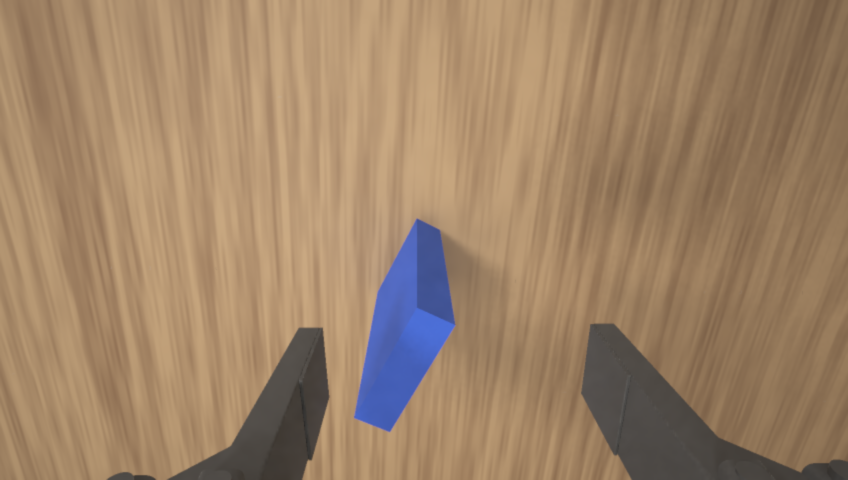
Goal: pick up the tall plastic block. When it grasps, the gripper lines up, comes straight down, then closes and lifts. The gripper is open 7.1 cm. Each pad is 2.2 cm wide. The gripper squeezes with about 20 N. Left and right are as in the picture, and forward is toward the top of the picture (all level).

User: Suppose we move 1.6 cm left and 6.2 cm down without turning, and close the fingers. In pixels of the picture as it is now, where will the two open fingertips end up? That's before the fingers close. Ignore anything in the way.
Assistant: (316, 272) and (491, 270)

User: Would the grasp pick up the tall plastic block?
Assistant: Yes.
